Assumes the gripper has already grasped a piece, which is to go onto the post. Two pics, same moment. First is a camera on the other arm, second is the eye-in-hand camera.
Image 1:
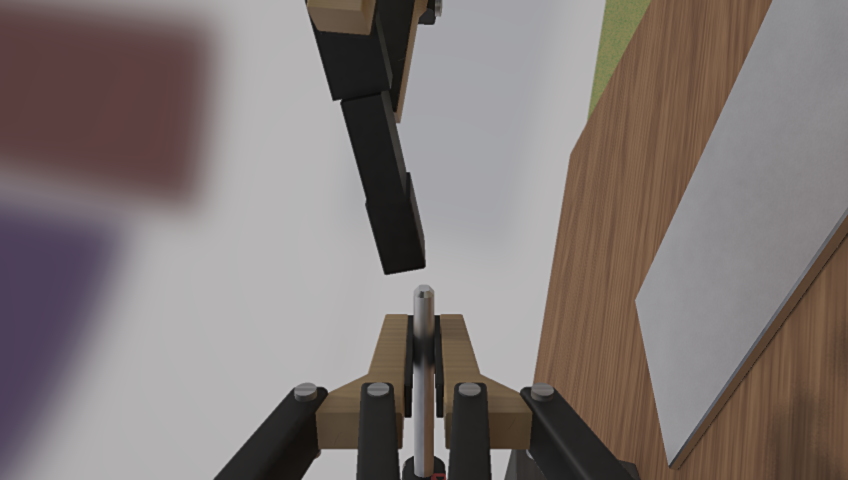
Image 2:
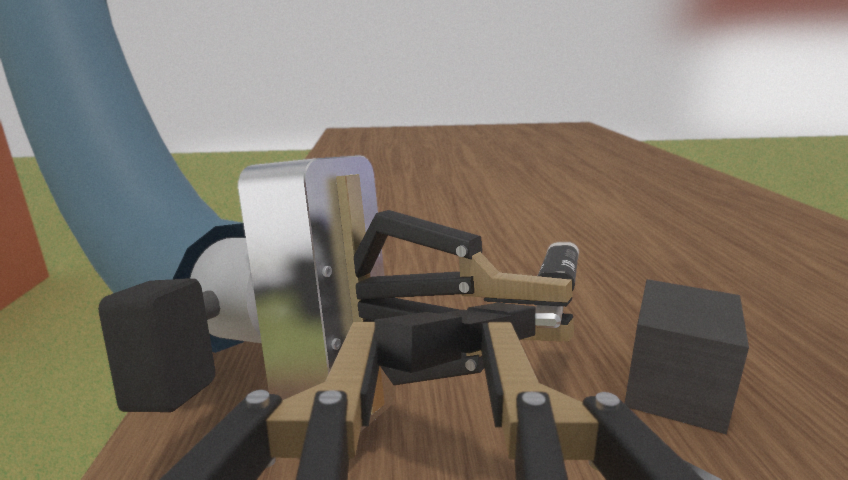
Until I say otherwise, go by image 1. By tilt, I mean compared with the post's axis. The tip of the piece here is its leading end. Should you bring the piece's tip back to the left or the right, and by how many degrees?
The left, 11°
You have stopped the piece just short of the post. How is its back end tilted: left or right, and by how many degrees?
Left, 11°
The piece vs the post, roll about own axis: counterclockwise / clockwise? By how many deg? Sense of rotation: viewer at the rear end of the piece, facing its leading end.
1° clockwise
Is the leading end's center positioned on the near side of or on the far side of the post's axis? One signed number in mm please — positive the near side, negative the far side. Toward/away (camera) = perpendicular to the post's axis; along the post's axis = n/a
9
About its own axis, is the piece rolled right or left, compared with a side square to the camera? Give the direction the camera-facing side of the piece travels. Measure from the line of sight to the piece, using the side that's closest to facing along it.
left
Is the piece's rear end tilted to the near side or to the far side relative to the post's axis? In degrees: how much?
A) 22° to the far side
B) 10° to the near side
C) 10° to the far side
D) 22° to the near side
D
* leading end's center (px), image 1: (405, 255)
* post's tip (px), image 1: (423, 287)
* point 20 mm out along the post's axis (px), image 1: (423, 213)
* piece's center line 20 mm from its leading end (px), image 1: (387, 181)
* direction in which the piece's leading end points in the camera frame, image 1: [0.19, 0.86, 0.48]
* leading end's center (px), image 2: (515, 318)
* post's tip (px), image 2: (545, 322)
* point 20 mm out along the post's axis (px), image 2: (539, 342)
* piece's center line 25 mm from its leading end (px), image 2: (475, 327)
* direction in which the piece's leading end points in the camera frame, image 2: [0.64, 0.01, 0.77]
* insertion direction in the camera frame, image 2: [0.31, -0.18, 0.93]
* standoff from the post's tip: 10 mm
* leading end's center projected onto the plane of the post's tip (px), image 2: (519, 309)
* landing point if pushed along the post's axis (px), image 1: (405, 295)
